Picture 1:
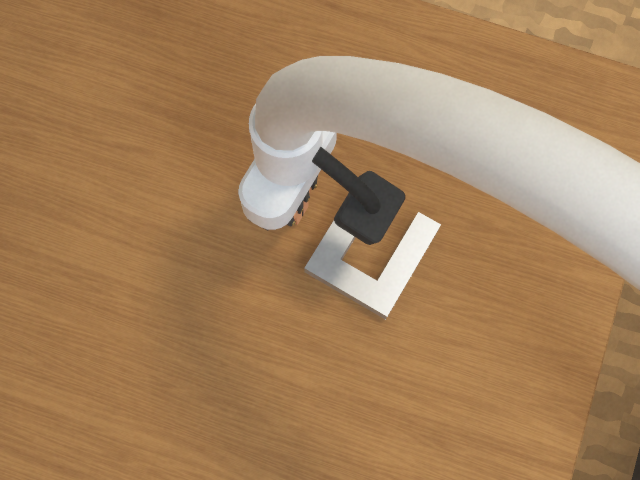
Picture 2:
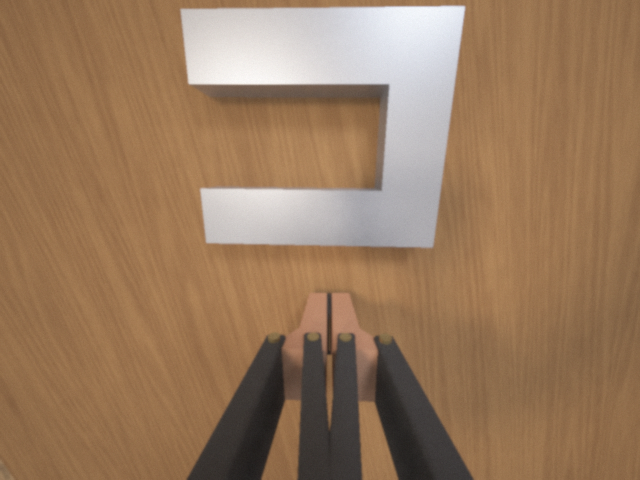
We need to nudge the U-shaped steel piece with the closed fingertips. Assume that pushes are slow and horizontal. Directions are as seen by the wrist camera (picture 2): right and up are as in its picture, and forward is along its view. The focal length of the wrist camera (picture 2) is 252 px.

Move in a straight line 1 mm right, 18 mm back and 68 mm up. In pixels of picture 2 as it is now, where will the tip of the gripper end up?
(333, 182)

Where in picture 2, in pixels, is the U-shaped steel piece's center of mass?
(334, 142)

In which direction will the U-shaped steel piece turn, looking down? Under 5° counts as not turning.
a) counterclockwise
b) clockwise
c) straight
c
